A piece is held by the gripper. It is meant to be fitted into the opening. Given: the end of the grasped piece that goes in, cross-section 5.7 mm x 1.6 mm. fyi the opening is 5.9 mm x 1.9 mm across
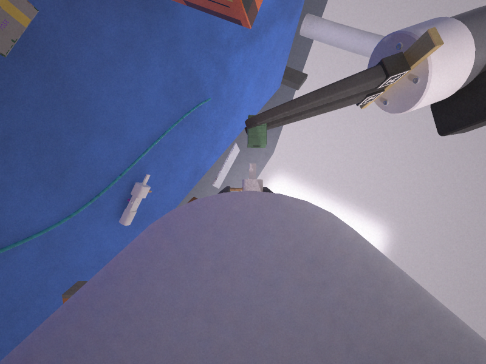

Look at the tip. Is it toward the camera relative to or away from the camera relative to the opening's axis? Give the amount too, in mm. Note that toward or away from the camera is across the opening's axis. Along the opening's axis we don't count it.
Hard to tell from this view: somewhere between 2.0 mm toward and 10.0 mm away. A closer look or another angle would help.
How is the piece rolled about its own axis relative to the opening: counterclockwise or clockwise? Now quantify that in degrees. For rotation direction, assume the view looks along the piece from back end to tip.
Can't tell exactly from this view: probably between 24 deg clockwise and 43 deg counterclockwise. I'd look again from closer, or from another side.
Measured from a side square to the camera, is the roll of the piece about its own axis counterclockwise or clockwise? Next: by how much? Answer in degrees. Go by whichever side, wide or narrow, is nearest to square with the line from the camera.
Can't tell exactly from this view: somewhere between 41 deg clockwise and 26 deg counterclockwise. I'd look again from closer, or from another side.
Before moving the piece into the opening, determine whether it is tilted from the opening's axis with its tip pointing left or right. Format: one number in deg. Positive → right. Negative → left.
0
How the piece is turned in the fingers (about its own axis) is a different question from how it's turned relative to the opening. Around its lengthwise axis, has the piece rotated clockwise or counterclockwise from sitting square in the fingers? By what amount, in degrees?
Unclear from this view: probably between 34 deg clockwise and 33 deg counterclockwise. A closer look or another angle would help.
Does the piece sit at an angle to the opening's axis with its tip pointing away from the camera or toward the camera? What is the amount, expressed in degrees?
Unclear from this view: probably between 16 deg toward and 14 deg away. A closer look or another angle would help.
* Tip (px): (252, 163)
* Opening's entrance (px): (256, 146)
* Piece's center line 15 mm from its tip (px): (252, 181)
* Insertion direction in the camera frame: [0.02, -0.99, 0.13]
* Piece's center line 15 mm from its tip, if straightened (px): (252, 181)
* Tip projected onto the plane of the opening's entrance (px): (252, 148)
